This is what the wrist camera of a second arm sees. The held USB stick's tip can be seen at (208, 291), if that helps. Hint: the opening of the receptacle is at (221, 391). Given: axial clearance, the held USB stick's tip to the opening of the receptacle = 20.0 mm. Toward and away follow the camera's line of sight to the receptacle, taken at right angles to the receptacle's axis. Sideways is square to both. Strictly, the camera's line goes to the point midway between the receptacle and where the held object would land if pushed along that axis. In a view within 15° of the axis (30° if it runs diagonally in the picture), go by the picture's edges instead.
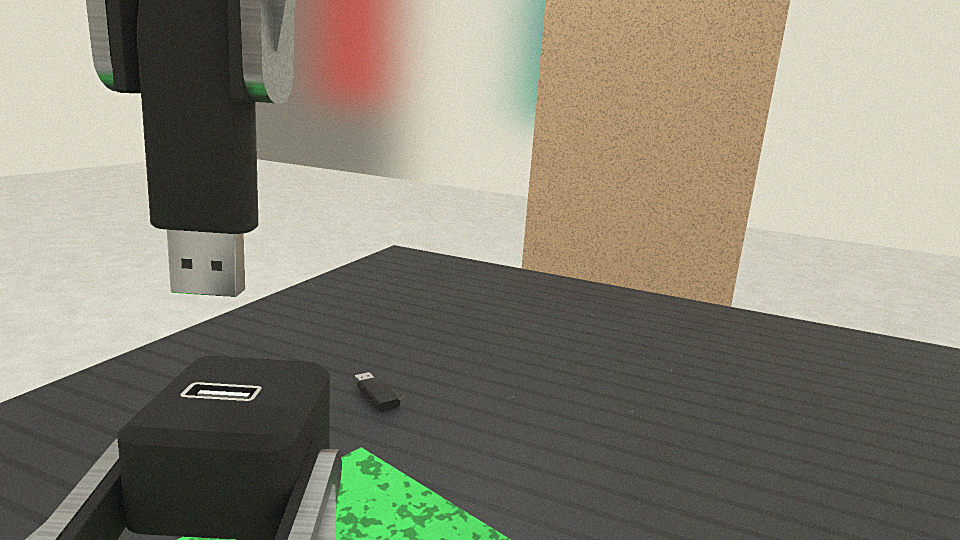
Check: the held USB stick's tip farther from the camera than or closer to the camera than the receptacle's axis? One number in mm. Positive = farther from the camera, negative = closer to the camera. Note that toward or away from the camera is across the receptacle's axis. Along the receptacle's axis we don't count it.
0.6
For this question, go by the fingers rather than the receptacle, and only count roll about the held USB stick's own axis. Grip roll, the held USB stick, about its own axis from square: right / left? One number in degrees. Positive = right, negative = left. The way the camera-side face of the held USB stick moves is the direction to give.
9
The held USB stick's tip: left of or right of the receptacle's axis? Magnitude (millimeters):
1.5 mm left
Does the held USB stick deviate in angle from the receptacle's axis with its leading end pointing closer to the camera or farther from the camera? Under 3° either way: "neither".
neither
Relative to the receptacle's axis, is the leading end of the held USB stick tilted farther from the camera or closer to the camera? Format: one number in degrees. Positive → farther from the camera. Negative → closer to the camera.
0
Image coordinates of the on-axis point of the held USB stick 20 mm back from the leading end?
(203, 182)
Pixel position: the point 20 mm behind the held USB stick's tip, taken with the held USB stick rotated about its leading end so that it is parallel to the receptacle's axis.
(203, 182)
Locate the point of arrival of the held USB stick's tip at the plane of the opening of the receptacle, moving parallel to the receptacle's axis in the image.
(213, 391)
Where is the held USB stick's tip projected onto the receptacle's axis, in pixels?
(217, 292)
